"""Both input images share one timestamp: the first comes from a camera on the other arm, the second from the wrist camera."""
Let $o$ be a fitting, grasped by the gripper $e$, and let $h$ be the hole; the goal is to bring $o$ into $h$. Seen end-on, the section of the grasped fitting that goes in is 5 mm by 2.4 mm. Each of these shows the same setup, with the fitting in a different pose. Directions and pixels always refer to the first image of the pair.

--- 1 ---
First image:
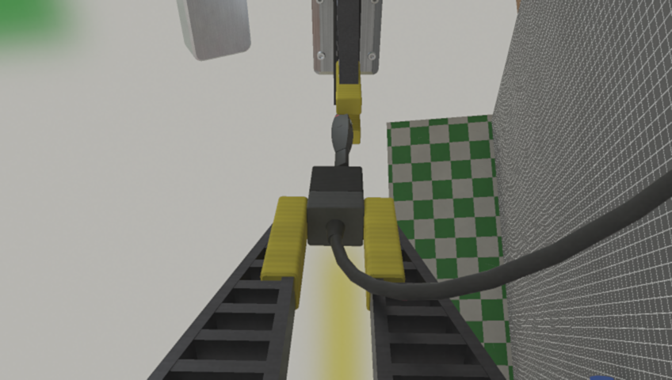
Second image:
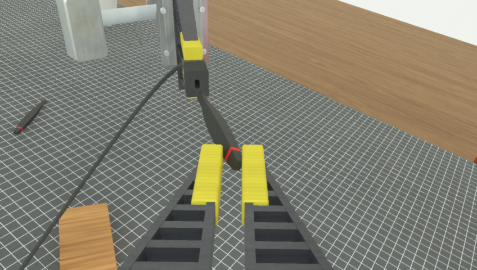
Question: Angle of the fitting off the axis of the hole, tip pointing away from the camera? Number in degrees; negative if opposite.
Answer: -6.3
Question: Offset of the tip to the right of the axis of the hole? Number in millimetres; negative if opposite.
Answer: 1.2
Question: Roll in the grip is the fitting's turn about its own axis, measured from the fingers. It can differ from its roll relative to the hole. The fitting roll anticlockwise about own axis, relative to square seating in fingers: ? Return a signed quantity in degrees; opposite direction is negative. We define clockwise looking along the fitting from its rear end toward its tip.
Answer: -24.8
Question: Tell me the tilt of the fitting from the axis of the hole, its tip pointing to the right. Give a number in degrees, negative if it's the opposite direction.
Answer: 0.2
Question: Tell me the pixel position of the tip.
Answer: (341, 167)
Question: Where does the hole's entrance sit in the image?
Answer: (337, 184)

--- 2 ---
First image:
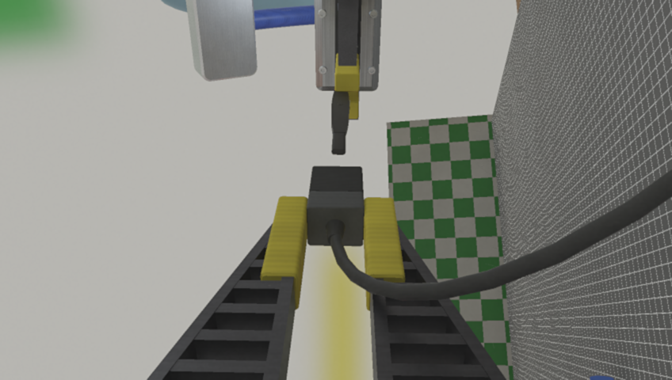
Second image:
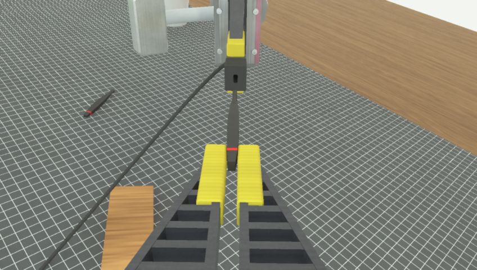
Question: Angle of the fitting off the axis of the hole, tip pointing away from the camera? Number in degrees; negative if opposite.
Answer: 0.0
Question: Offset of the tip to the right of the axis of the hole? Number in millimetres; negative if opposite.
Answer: 0.0
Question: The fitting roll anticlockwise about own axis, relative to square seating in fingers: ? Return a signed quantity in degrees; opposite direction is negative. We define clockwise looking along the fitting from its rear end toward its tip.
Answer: 0.0
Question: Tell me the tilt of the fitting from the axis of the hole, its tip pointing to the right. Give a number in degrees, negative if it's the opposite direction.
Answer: 0.0
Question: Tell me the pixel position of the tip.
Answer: (338, 152)
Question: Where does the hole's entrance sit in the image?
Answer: (337, 184)
